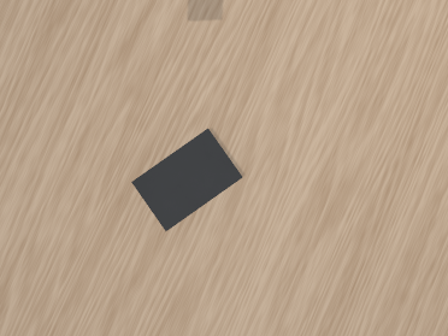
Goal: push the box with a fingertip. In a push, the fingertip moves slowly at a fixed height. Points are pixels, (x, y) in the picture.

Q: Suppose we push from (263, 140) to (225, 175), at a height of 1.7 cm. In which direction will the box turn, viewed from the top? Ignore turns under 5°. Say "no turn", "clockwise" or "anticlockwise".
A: clockwise
